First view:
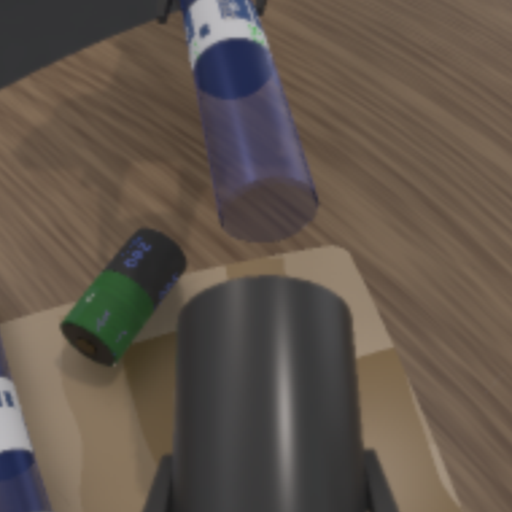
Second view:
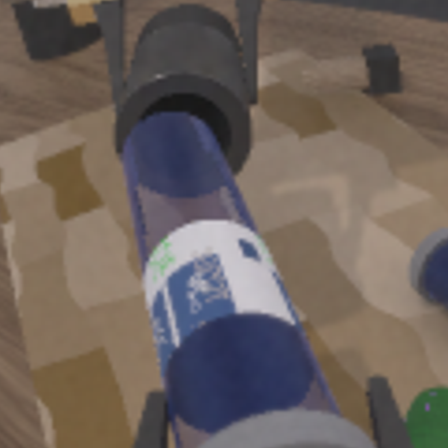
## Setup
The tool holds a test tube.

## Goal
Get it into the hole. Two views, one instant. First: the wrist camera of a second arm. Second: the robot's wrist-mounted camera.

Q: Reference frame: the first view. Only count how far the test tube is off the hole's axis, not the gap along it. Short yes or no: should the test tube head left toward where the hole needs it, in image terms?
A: Yes
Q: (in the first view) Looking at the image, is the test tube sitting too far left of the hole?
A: No
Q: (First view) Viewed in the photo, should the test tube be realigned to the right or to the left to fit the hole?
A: Left
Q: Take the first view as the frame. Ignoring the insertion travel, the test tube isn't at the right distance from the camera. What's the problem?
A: It's too close to the camera.
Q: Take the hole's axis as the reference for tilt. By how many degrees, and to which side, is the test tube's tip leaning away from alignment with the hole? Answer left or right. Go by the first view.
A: 9 degrees, right
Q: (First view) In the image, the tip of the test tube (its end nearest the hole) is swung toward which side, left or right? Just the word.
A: right
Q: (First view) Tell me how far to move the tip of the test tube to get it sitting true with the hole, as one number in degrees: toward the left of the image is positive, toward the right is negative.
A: 9°
